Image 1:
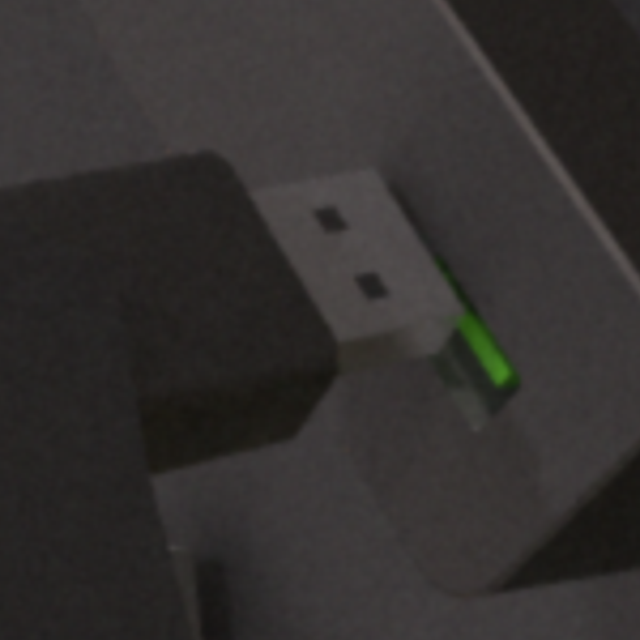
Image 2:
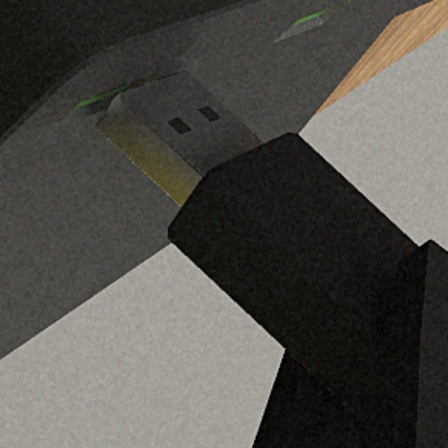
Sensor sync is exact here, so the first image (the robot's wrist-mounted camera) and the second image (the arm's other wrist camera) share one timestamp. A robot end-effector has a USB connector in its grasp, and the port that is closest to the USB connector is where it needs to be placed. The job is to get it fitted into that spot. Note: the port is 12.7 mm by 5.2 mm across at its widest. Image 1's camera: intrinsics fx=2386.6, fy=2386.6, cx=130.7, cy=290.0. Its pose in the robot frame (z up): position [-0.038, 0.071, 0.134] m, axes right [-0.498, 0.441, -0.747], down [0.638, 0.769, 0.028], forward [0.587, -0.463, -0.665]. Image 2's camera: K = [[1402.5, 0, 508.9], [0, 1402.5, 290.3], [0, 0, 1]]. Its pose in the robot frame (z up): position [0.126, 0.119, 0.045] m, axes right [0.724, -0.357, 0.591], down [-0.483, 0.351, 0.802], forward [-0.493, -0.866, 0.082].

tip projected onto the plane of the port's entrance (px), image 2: (136, 91)
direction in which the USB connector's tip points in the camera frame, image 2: [-0.73, -0.68, 0.04]

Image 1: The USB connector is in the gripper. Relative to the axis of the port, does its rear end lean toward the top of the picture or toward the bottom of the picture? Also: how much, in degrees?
down, 8°

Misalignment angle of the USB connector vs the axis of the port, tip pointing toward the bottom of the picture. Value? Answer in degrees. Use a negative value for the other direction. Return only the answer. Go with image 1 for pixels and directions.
-8

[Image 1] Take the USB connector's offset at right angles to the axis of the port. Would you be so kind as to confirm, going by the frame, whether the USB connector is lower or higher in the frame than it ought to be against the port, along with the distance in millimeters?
Higher, 4.6 mm

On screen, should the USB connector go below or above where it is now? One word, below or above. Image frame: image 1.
below

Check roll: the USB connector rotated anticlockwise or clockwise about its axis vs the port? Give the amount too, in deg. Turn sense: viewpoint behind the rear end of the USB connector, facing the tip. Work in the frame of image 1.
clockwise, 1°
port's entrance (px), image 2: (108, 99)

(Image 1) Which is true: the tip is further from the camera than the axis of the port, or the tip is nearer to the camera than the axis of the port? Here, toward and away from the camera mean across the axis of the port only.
further

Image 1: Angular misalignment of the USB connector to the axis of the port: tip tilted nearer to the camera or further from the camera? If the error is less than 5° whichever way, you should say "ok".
nearer

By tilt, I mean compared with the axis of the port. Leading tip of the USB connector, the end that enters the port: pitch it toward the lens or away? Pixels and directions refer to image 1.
Away
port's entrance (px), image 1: (448, 329)
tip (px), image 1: (407, 259)
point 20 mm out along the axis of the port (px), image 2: (237, 271)
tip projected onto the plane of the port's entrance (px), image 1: (414, 259)
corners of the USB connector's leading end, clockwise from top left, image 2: (114, 92), (186, 68), (165, 100), (93, 127)

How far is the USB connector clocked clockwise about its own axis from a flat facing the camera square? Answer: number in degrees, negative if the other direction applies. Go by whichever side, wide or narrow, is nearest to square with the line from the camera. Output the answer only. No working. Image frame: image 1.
-30
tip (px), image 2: (141, 96)
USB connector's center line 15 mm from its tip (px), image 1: (215, 301)
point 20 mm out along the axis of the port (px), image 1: (220, 343)
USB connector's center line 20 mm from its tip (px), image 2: (290, 236)
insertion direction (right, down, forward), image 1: [0.75, -0.03, 0.66]
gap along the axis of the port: 0.7 mm

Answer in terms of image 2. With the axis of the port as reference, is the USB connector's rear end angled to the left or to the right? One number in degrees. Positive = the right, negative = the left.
10

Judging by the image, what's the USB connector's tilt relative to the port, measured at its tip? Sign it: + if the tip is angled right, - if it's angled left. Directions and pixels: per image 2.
-10°
